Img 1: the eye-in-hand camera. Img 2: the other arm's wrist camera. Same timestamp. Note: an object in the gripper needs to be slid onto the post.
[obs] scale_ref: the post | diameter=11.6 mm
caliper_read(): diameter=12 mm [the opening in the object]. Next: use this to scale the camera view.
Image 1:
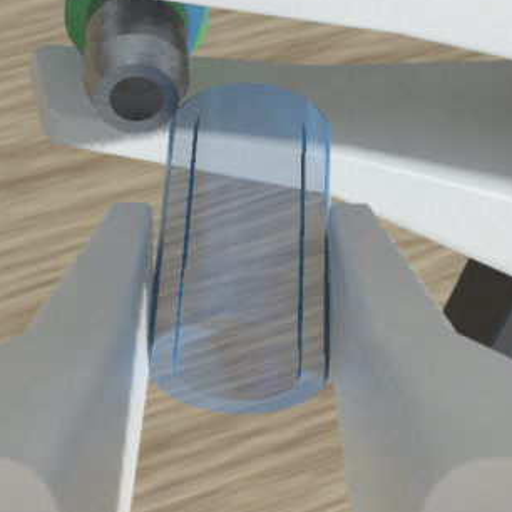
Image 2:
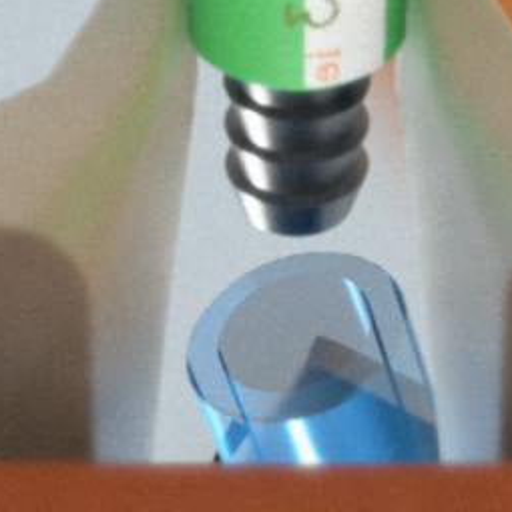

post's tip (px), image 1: (136, 99)
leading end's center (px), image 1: (249, 134)
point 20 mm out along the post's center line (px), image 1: (136, 219)
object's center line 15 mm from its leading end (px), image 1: (243, 249)
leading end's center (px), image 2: (294, 330)
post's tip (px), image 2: (296, 200)
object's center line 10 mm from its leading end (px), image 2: (328, 422)
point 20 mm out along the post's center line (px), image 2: (296, 386)
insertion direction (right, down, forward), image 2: [0.00, -0.91, -0.42]
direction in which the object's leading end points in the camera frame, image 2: [-0.26, -0.86, -0.43]
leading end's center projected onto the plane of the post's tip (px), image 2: (294, 305)
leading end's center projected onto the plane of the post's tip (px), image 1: (248, 121)
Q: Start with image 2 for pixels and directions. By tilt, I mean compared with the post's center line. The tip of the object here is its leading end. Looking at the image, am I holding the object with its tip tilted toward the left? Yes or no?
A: Yes
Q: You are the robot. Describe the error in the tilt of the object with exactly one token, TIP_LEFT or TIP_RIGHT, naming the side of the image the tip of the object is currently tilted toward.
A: TIP_LEFT
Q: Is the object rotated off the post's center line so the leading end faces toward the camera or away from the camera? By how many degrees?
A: toward, 2 degrees
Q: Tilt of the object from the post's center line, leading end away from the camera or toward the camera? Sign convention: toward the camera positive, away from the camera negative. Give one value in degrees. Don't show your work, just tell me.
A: 2
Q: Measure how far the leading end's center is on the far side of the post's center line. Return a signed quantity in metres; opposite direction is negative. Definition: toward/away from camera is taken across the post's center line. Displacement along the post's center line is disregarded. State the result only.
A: -0.0125
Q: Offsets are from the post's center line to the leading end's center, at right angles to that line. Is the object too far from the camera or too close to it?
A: Too close to the camera, by 12.5 mm.
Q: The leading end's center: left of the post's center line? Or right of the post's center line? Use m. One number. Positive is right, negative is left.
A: -0.0002
